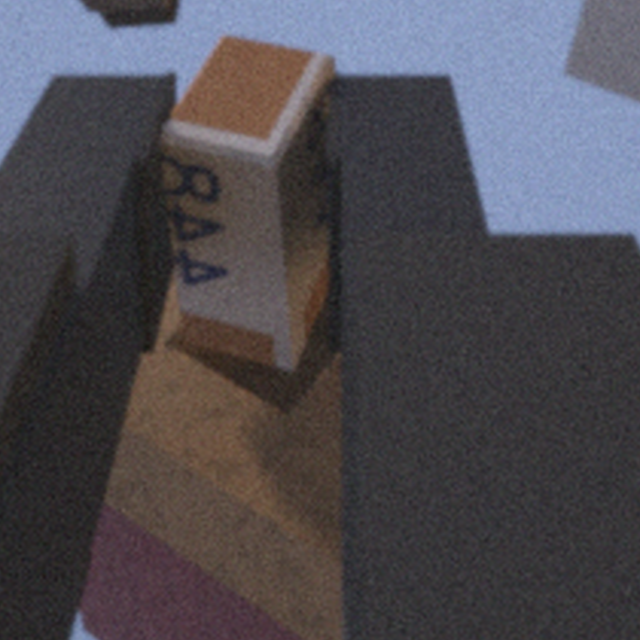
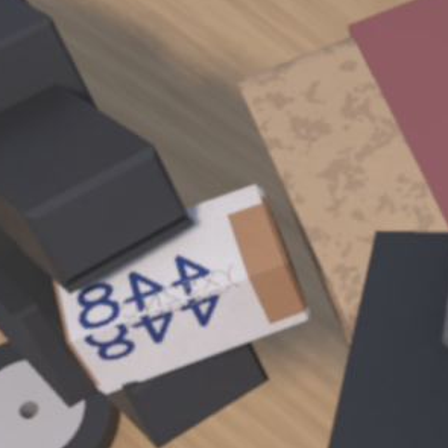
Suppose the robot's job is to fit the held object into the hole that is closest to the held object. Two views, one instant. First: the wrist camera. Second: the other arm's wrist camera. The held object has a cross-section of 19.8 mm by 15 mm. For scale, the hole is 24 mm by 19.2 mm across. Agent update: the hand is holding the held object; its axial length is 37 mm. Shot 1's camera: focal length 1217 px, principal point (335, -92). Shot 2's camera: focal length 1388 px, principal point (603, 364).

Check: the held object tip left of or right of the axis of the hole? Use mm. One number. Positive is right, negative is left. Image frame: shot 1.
-1.9
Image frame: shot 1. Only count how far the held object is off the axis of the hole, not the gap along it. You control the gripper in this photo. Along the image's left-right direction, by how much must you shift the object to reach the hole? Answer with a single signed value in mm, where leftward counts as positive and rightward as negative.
-1.9 mm
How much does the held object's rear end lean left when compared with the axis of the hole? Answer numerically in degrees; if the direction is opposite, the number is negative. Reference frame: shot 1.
2
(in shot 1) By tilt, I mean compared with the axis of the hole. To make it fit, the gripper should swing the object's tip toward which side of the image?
Left
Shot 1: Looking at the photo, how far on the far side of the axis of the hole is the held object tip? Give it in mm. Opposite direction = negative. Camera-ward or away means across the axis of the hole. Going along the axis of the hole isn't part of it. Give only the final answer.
-0.9
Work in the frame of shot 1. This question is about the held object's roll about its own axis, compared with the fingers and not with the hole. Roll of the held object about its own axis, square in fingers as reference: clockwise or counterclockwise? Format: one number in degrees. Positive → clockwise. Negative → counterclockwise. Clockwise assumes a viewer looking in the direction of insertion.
19
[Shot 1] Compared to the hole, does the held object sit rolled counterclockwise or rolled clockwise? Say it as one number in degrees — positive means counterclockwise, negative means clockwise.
15
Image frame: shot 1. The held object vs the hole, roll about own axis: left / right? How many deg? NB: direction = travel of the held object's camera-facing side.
right, 15°
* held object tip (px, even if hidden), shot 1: (267, 300)
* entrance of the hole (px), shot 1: (281, 315)
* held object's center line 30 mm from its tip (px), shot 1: (251, 136)
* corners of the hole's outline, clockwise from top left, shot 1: (276, 232), (387, 288), (287, 411), (170, 342)
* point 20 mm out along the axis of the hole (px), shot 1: (278, 207)
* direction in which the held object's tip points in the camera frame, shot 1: [0.03, 0.84, 0.54]
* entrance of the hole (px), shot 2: (312, 252)
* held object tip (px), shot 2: (286, 250)
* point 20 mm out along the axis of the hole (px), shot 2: (203, 298)
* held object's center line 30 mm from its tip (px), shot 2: (116, 311)
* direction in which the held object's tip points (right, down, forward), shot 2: [0.92, -0.36, 0.15]
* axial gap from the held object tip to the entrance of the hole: 4.0 mm
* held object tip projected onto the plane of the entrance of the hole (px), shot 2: (307, 241)
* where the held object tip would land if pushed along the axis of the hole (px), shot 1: (267, 320)
